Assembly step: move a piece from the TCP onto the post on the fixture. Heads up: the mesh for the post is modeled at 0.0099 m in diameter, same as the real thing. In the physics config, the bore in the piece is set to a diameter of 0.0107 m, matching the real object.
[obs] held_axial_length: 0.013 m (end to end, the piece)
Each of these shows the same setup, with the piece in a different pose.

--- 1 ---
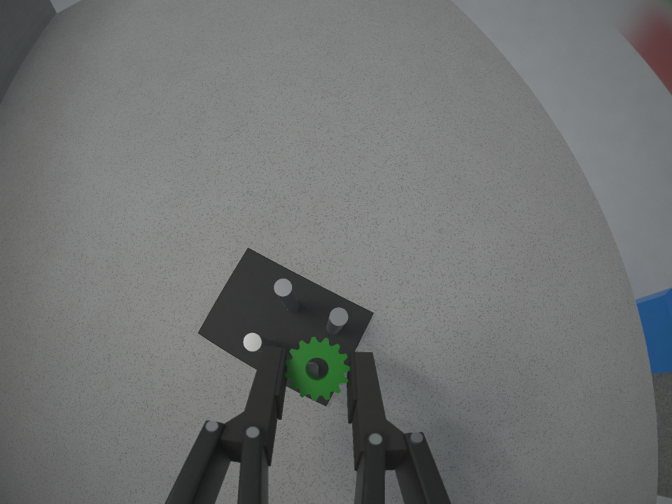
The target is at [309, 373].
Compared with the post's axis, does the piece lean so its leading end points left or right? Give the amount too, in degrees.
Right, 1°
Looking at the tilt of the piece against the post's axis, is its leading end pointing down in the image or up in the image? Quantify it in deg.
0°
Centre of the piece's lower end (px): [317, 368]
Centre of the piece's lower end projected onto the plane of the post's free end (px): [317, 367]

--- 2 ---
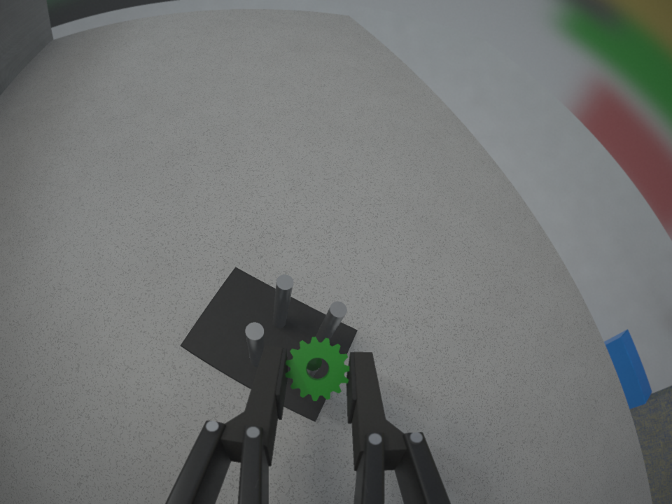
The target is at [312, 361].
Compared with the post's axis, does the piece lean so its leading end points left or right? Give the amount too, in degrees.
Right, 8°
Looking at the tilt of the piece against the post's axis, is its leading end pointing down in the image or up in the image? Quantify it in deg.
Up, 15°
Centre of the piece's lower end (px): [317, 368]
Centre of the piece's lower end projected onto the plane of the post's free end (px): [316, 370]

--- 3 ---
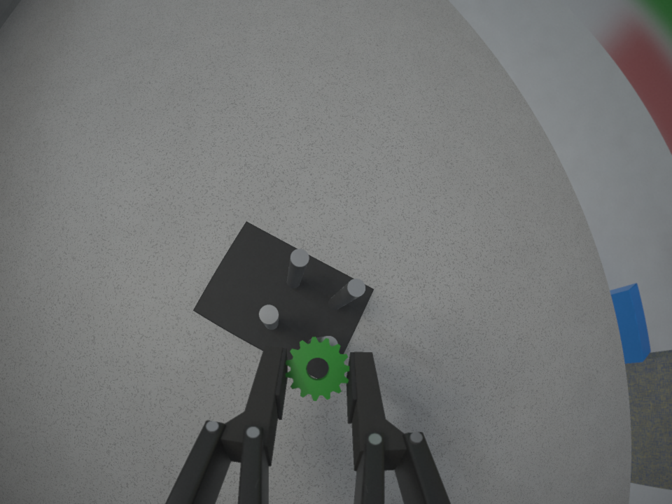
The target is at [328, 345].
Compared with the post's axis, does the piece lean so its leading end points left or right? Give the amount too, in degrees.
Right, 7°
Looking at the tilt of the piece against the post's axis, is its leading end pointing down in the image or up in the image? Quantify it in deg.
Down, 2°
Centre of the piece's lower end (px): [317, 368]
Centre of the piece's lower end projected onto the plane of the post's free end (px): [317, 367]

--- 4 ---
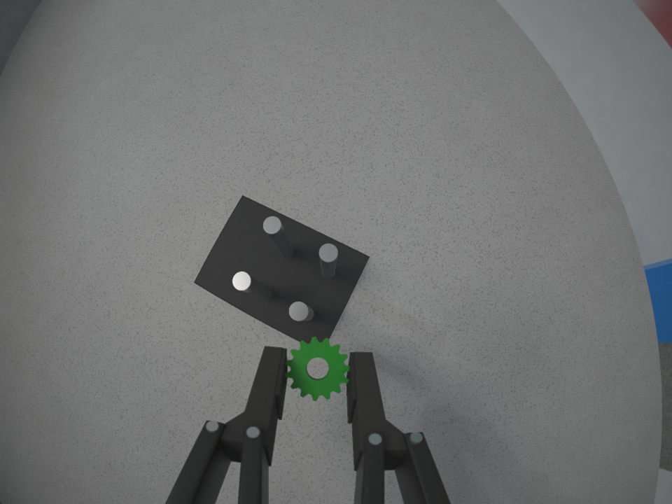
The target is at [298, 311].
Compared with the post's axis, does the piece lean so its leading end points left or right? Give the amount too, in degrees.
Left, 2°
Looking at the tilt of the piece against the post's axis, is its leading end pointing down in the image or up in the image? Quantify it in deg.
Down, 7°
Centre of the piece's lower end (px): [317, 368]
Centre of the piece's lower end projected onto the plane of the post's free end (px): [317, 367]

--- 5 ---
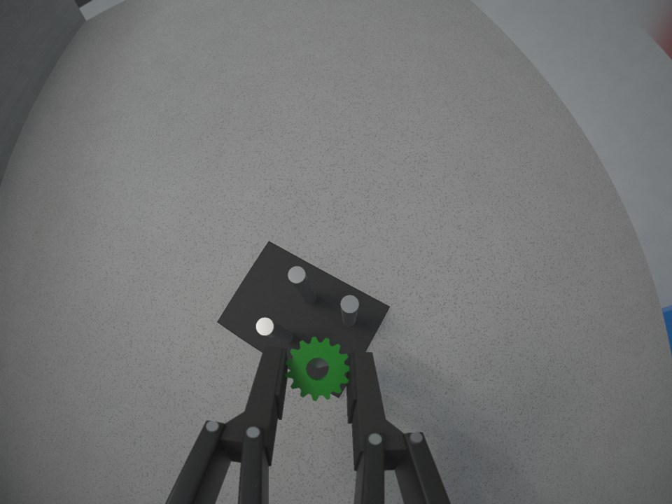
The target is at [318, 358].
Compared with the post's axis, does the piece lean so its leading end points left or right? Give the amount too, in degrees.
Left, 5°
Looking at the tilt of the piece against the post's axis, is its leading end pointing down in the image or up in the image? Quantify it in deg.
Up, 1°
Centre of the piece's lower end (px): [317, 368]
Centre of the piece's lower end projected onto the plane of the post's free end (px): [319, 367]

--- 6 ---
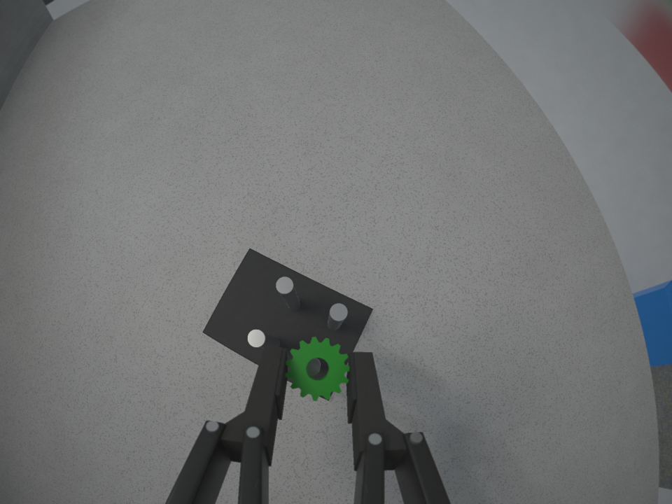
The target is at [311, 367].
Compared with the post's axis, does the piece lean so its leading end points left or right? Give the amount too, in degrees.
0°
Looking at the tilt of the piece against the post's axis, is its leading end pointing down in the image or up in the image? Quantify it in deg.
0°
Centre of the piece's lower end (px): [317, 368]
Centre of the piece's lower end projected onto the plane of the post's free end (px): [318, 367]

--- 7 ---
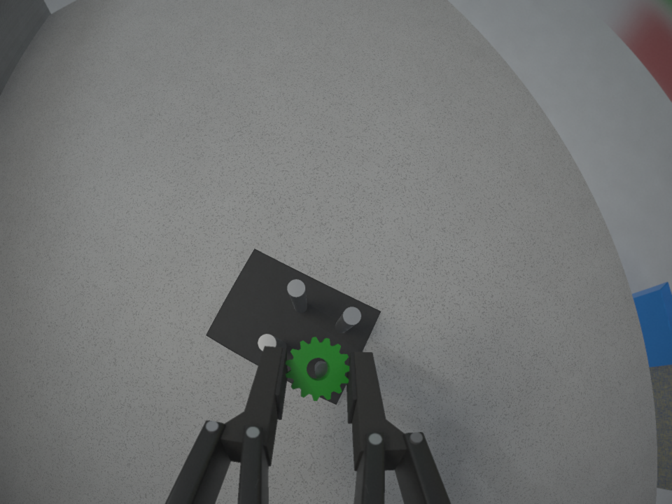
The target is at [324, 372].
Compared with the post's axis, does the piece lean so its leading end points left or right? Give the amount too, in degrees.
Left, 2°
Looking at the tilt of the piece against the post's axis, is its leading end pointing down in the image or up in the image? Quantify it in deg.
0°
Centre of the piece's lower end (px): [316, 367]
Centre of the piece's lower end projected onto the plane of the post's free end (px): [316, 367]

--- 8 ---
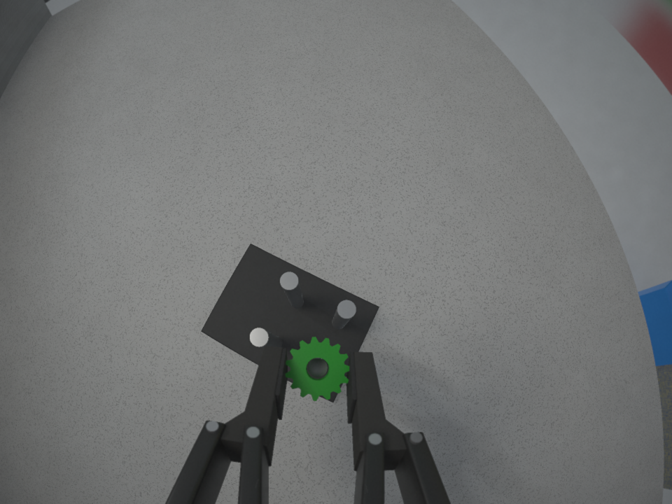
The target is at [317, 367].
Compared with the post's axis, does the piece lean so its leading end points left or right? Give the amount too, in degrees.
0°
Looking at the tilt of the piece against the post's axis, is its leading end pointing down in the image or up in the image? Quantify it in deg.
0°
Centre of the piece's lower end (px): [317, 368]
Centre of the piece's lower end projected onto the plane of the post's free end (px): [317, 367]
